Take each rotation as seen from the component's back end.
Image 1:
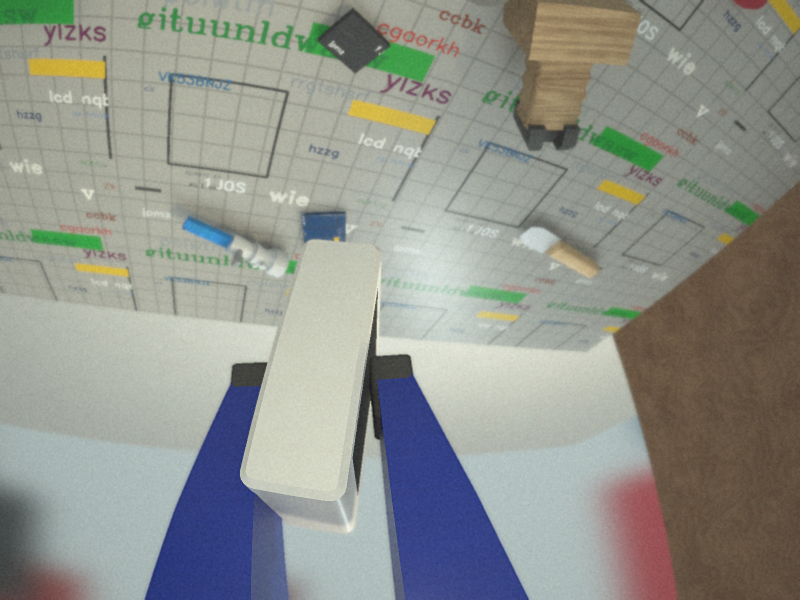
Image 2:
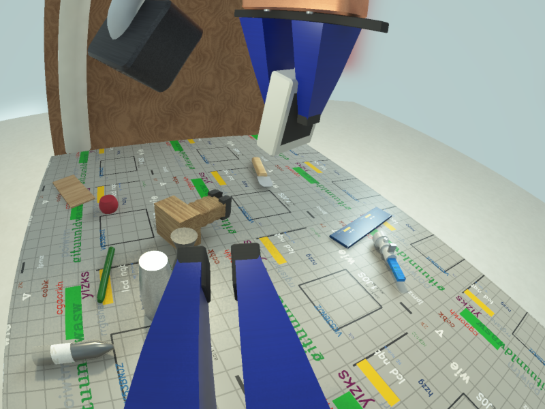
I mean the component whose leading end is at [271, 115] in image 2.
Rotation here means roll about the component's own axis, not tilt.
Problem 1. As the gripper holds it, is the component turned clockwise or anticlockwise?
anticlockwise

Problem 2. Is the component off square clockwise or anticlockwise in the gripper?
anticlockwise

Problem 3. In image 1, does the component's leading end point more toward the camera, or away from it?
toward
